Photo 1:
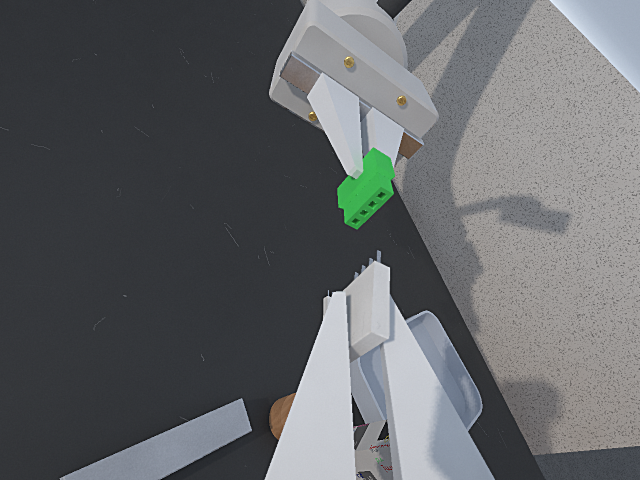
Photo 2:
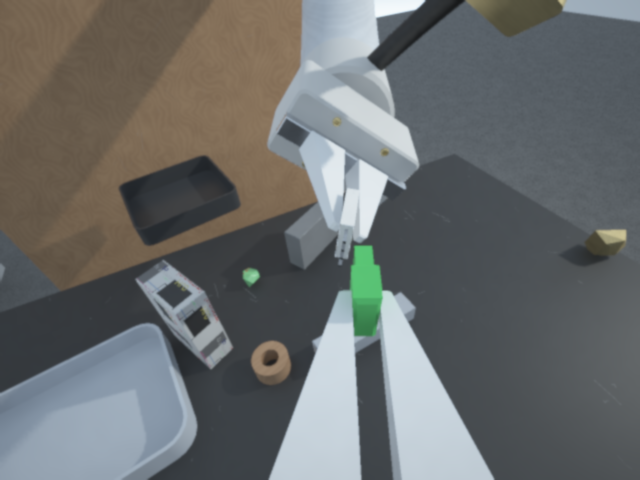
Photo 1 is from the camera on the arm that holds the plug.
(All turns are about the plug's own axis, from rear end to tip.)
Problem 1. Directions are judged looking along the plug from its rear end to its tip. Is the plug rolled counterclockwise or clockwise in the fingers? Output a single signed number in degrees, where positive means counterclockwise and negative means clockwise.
-29

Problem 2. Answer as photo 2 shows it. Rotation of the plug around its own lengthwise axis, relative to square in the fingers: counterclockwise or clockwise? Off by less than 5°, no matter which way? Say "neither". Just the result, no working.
Counterclockwise

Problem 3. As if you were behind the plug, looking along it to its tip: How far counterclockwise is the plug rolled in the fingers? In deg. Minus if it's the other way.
-29
